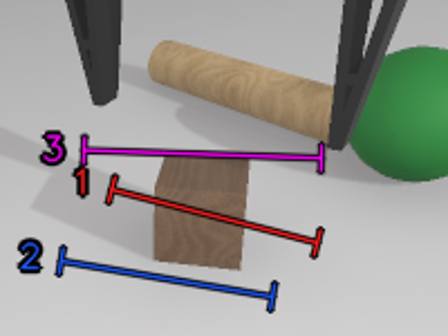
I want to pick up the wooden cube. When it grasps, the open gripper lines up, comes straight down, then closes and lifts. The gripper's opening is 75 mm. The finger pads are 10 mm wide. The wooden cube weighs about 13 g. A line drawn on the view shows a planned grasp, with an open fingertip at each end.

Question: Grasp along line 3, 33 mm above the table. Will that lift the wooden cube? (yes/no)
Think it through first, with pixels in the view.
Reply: Open fingertips: (84, 150) and (321, 158)
Way in: clear.
Between the pads: nothing. They close 5 mm short of it.
Answer: no
